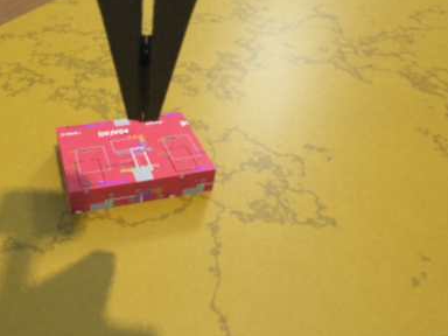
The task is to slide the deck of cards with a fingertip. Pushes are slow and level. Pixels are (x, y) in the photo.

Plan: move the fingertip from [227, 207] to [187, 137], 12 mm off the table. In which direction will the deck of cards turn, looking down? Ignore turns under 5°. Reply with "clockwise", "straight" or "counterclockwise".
counterclockwise
